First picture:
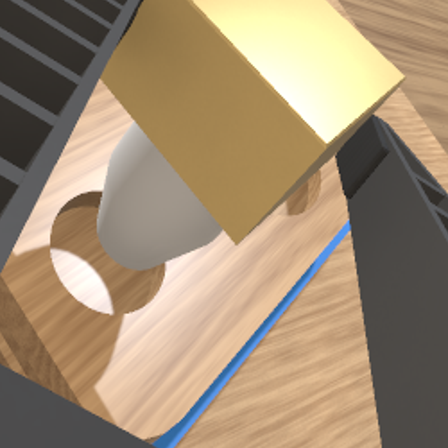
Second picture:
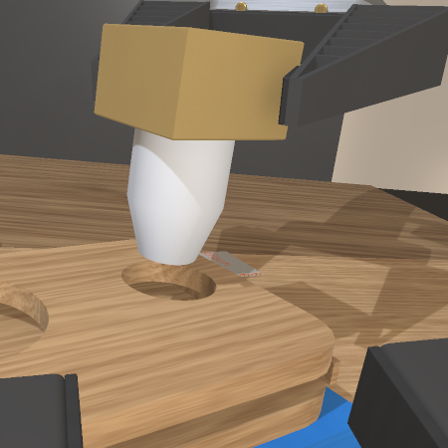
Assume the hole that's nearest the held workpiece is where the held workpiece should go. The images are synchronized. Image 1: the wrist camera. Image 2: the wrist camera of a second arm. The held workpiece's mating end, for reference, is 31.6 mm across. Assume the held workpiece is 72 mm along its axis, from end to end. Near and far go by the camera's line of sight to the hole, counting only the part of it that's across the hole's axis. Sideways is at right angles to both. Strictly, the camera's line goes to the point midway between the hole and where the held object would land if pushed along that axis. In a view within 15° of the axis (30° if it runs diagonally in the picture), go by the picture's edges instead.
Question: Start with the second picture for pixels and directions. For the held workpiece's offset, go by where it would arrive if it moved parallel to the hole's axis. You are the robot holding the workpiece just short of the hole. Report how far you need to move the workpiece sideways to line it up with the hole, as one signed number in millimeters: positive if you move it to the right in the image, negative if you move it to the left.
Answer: +1.5 mm

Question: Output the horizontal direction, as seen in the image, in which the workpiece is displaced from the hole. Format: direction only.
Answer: left

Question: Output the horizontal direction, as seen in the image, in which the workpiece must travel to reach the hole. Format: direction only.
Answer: right

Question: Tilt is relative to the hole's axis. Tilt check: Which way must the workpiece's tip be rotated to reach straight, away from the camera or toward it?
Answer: The tip must be rotated 1.5° toward the camera.
